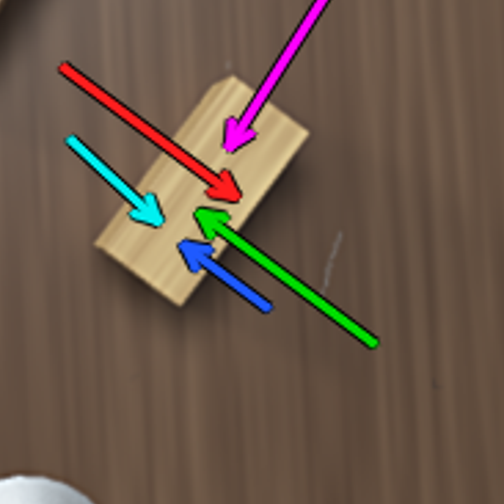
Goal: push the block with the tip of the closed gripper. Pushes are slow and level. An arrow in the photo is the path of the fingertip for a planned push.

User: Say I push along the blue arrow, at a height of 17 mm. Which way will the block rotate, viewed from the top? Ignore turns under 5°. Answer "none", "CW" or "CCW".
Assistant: CW
